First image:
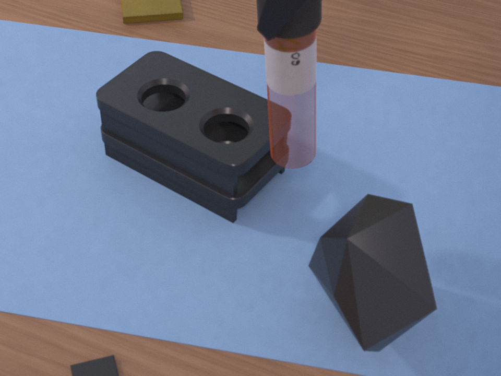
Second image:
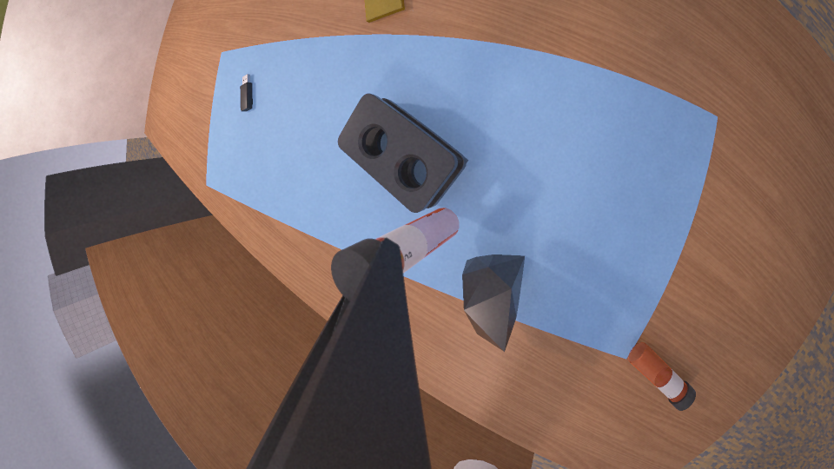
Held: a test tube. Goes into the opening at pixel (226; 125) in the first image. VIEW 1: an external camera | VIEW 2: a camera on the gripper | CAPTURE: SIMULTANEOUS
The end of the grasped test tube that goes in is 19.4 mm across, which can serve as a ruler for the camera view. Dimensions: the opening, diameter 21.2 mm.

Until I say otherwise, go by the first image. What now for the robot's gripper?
Tilt the test tube's back end 4 deg right and 4 deg away from the camera, pivoting on its leading end. Move the test tube 30 mm left and 28 mm away from the camera. Then slide it straight in.
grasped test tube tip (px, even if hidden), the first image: (293, 153)
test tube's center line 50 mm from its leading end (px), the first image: (290, 63)
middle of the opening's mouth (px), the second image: (410, 173)
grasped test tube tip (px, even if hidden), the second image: (445, 222)
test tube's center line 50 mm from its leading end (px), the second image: (402, 248)
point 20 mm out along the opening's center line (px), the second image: (396, 174)
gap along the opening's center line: 9 mm
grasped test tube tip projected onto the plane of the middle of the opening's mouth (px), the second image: (449, 220)
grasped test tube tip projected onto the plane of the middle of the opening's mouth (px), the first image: (292, 169)
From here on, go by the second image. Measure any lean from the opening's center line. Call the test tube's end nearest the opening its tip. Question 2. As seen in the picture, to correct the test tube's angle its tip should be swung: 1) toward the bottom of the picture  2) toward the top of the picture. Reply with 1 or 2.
1
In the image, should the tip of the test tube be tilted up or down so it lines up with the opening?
down
